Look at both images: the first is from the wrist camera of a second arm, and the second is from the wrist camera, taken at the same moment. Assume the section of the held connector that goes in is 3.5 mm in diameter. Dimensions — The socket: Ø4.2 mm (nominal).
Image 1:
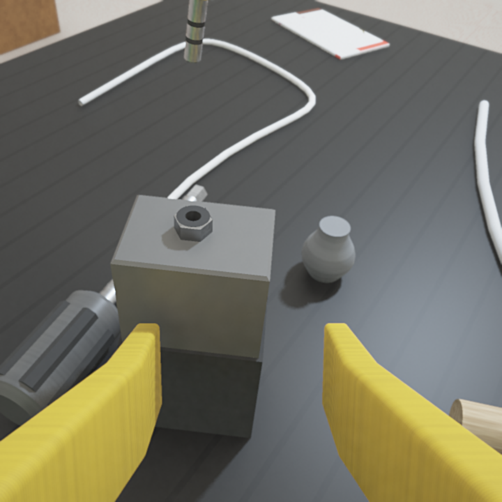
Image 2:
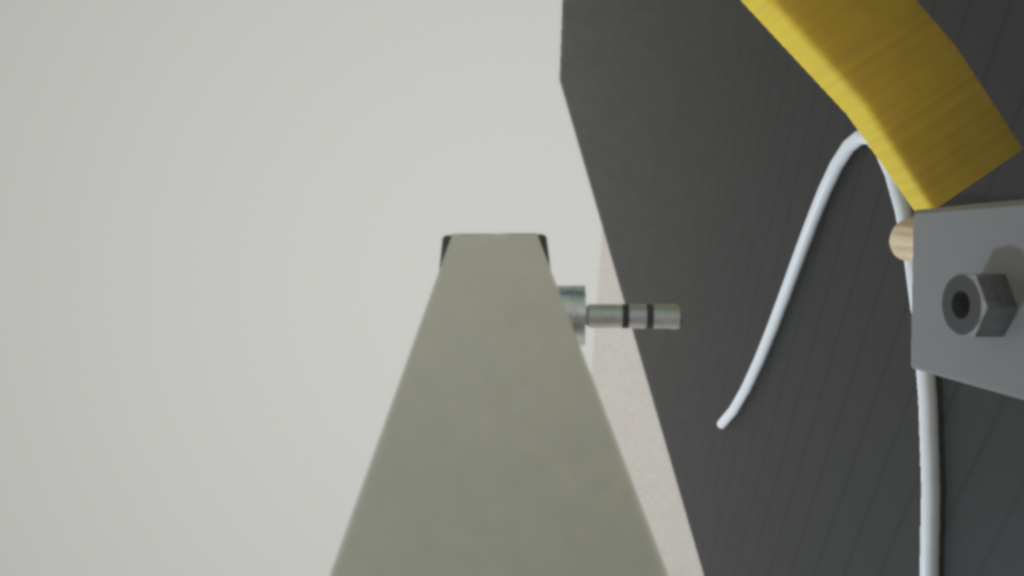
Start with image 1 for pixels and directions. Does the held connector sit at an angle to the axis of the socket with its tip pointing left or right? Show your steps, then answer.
Tip at x=192, y=60
10 mm back along its center line: x=197, y=12
If it were straight, that would be at x=192, y=11
The difference has a component of 5.4 px right
At about 5.12 px/mm, that's 5.4 / 5.12 = 1.1 mm
Its back end leans asin(1.1 / 10) = 6° that way, so its tip points left
So: Left
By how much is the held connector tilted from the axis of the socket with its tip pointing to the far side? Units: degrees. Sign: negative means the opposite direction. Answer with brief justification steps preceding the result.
Tip at x=192, y=60
10 mm back along its center line: x=197, y=12
If it were straight, that would be at x=192, y=11
The difference has a component of 0.6 px to the near side
At about 1.87 px/mm, that's 0.6 / 1.87 = 0.3 mm
Its back end leans asin(0.3 / 10) = 2° that way, so its tip points to the far side
So: 2
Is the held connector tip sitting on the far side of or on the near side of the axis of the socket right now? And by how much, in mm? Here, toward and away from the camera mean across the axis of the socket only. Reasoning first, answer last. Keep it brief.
Image 1: tip at x=192, y=60, socket at x=193, y=216
Image 2: tip at x=682, y=316, socket at x=960, y=304
Let g be the gap along the axis, d the offset away from image 1's camera, and s the offset to the right in image 1
s ≈ -0.2 mm
In image 1 it looks 32.5 mm out along the axis: 0.77 g + 0.64 d = 32.5
In image 2 it looks 1.2 mm across the axis (down is positive): 1.0 d + 0.08 s = 1.2
Solving: g = 41.2 mm, d = 1.2 mm
So: Far side, 1.2 mm
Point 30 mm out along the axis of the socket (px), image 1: x=193, y=112
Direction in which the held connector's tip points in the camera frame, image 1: [-0.17, 0.70, 0.70]
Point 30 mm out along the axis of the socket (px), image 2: x=758, y=307
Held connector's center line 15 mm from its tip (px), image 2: x=578, y=315
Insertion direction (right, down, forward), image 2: [1.00, -0.01, 0.02]
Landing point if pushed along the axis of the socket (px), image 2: x=962, y=313
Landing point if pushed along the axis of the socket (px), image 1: x=192, y=213
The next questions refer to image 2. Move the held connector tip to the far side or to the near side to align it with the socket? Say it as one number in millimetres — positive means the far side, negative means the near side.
0.3
